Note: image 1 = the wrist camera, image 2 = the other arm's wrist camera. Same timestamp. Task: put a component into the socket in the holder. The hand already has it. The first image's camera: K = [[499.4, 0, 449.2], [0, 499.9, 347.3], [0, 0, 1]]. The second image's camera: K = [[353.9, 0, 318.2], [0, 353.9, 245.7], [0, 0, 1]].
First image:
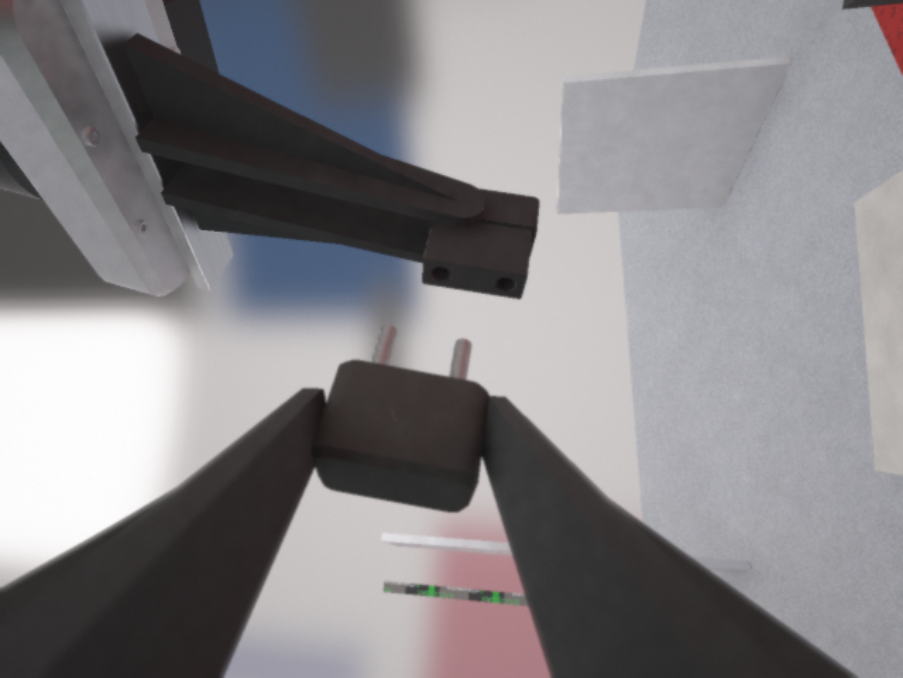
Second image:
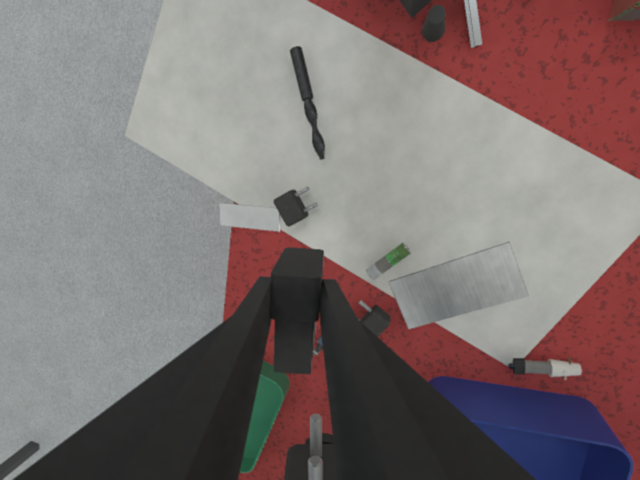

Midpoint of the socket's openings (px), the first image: (473, 279)
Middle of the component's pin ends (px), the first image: (426, 335)
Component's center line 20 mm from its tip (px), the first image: (410, 404)
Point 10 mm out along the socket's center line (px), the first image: (468, 306)
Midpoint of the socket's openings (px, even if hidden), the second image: (296, 347)
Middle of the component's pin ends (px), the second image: (315, 436)
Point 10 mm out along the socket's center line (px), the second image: (295, 373)
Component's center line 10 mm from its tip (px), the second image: (315, 461)
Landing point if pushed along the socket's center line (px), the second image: (319, 363)
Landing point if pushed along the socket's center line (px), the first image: (444, 255)

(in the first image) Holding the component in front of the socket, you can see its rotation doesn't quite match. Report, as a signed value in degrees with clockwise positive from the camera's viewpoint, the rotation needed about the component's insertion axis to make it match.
-2.1 degrees

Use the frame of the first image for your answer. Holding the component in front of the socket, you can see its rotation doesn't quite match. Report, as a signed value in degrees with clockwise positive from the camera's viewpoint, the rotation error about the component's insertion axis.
+2.1 degrees

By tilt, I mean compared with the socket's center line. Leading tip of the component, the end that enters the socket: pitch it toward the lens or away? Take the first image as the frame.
Toward the lens

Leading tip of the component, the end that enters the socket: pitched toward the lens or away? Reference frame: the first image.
Away

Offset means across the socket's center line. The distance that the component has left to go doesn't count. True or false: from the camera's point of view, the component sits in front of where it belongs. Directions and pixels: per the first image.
True

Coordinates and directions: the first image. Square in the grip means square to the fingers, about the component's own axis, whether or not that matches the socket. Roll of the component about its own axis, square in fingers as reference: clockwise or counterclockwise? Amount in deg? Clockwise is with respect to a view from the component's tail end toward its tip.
0.2 degrees clockwise

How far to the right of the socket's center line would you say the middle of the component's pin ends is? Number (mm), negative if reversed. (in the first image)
-9.5

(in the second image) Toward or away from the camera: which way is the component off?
Toward the camera

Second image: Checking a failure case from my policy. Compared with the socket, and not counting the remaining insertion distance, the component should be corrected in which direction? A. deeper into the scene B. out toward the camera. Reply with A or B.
A
